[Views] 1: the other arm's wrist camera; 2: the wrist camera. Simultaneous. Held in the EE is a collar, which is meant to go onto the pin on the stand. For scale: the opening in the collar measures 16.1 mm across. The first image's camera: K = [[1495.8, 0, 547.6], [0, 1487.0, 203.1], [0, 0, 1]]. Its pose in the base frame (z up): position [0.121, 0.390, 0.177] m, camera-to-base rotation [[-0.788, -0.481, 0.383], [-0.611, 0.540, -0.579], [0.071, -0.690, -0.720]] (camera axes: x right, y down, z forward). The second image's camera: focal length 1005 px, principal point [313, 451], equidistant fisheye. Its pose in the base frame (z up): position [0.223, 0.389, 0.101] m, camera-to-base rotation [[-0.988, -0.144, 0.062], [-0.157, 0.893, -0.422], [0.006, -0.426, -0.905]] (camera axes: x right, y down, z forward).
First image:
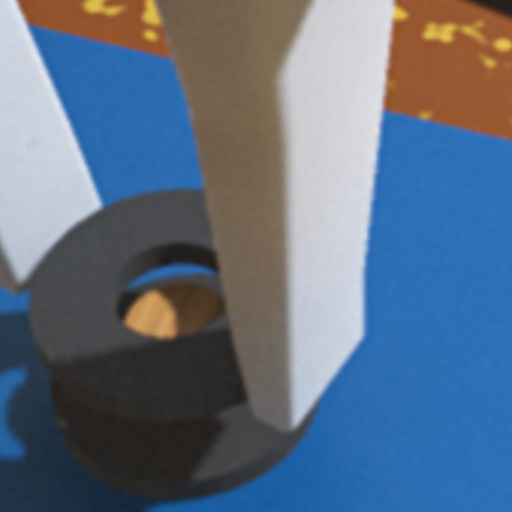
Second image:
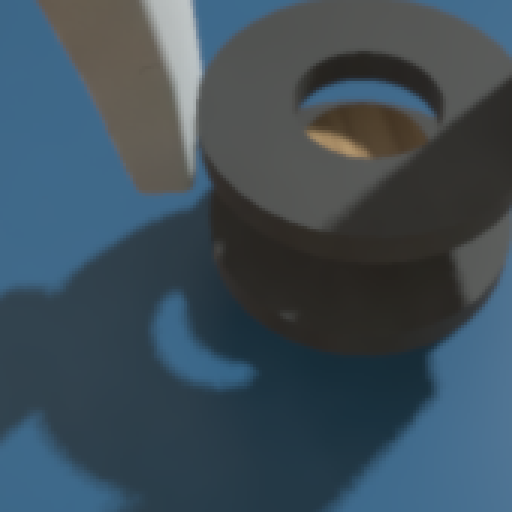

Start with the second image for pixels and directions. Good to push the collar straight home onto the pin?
Yes. It's lined up and straight, so slide it straight on.
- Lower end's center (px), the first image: [177, 310]
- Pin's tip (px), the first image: [179, 323]
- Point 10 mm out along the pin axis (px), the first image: [171, 274]
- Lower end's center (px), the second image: [366, 131]
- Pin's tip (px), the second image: [365, 147]
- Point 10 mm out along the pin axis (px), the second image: [370, 83]
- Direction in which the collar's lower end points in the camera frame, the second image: [-0.01, 0.42, 0.91]
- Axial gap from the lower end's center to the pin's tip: 2.7 mm
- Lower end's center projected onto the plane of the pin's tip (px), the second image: [365, 147]
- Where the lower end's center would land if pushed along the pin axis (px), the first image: [179, 323]
